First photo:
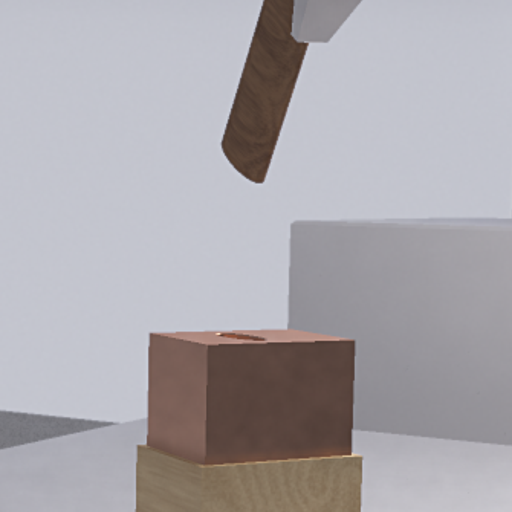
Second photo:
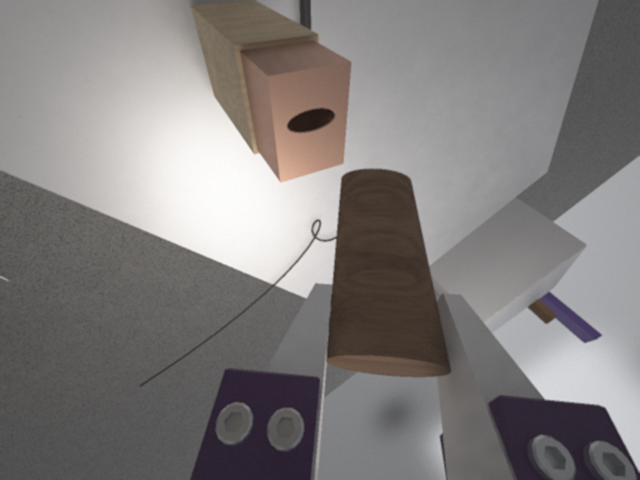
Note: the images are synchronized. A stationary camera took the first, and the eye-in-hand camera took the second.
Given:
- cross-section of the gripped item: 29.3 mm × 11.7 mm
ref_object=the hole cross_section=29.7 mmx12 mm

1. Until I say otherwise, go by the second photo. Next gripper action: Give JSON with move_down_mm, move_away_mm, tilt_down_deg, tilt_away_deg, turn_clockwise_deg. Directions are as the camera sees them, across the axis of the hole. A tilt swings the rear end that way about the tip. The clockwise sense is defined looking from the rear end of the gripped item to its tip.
{"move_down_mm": -0.1, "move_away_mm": 3.0, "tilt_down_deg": -22, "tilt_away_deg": 26, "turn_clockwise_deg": 0}
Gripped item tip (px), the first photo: (242, 160)
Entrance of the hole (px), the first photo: (240, 336)
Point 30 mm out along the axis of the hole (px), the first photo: (242, 254)
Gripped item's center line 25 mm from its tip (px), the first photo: (261, 100)
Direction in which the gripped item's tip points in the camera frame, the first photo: [-0.24, 0.77, 0.60]
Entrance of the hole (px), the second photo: (312, 120)
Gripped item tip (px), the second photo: (376, 180)
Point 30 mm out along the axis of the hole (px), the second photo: (339, 146)
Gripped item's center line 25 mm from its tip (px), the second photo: (378, 220)
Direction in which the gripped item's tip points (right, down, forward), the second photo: [0.09, -0.72, 0.69]
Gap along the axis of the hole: 63 mm
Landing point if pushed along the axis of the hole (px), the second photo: (308, 117)
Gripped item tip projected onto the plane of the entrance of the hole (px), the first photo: (238, 337)
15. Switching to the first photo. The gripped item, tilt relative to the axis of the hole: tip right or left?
Left
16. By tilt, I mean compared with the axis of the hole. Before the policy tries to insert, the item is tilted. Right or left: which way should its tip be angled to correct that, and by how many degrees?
Right, 14 degrees
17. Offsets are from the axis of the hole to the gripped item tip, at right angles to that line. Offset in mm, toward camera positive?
3 mm
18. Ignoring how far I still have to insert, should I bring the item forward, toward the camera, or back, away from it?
I should bring it back.
